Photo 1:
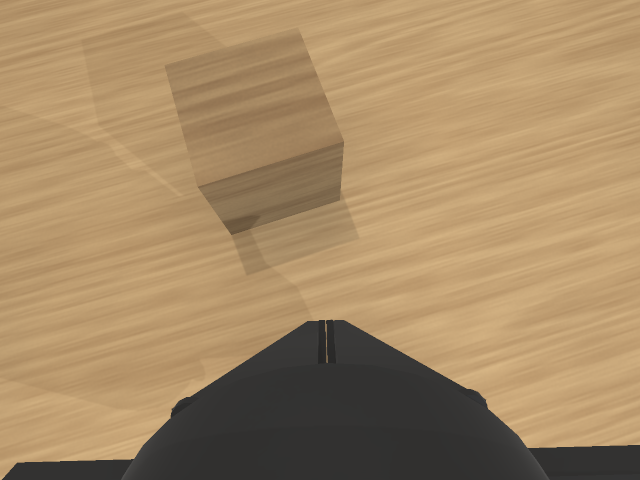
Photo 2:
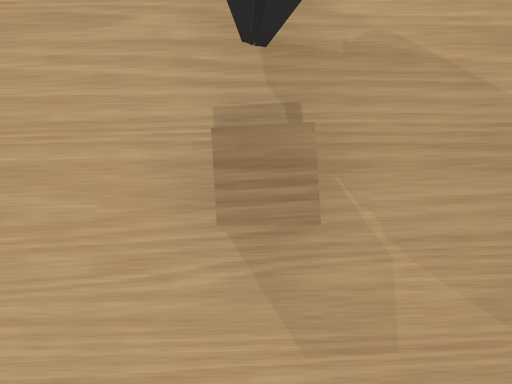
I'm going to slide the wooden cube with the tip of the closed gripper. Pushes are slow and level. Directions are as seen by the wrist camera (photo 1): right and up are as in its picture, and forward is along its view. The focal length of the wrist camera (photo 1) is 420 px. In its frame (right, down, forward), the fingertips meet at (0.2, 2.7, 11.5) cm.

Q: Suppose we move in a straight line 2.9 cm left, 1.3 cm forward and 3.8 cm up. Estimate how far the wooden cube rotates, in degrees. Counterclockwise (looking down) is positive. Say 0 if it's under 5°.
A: -23

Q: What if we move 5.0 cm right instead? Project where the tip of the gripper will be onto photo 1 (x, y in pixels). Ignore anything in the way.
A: (507, 340)

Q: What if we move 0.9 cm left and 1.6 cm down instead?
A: (293, 400)

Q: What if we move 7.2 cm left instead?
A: (63, 340)

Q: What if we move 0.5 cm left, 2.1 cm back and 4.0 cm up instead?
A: (305, 181)

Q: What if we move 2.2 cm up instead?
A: (326, 260)

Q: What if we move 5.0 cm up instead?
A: (326, 157)
